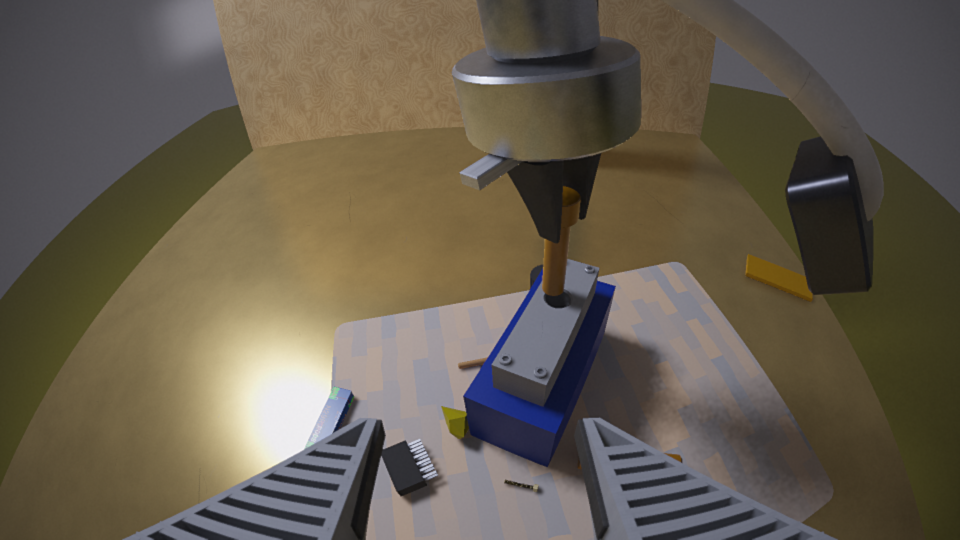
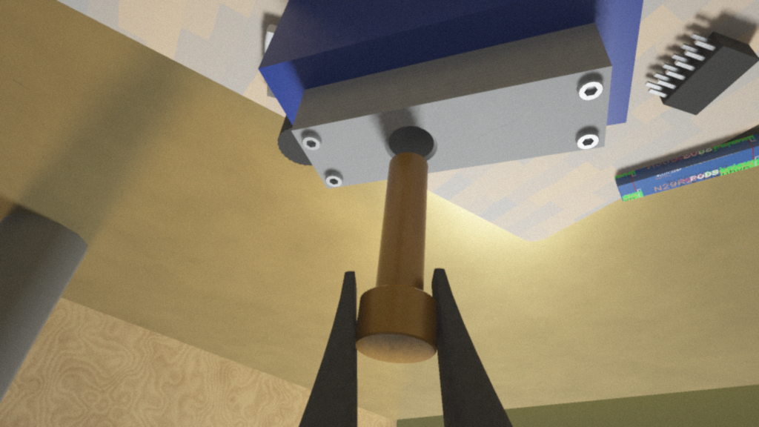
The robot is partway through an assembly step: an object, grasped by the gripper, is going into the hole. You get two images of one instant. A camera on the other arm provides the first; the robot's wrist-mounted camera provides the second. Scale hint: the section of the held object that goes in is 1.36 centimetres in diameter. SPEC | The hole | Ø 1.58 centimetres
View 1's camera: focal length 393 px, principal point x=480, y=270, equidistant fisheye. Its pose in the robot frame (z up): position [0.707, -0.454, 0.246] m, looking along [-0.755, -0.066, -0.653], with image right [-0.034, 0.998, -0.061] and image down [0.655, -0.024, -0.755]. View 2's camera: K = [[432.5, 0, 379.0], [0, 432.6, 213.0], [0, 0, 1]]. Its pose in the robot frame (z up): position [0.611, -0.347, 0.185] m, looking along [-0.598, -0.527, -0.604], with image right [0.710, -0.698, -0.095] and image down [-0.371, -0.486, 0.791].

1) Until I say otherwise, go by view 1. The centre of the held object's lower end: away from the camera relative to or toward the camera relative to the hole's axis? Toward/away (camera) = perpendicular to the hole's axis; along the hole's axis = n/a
Away
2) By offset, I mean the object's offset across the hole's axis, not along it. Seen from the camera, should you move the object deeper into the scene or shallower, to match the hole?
Shallower
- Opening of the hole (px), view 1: x=558, y=297
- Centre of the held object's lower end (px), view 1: x=552, y=290
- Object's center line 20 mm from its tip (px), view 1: x=555, y=265
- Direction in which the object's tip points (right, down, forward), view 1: [0.06, 0.76, 0.65]
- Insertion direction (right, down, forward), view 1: [0.06, 0.76, 0.65]
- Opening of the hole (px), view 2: x=410, y=146
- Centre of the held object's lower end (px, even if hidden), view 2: x=408, y=162
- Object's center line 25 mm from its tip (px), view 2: x=404, y=219
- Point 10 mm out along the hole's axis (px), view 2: x=409, y=167
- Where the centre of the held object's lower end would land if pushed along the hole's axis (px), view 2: x=409, y=155
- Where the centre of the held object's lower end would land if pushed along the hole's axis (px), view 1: x=552, y=294
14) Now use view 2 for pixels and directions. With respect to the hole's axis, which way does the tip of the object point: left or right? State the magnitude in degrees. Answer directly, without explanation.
0°
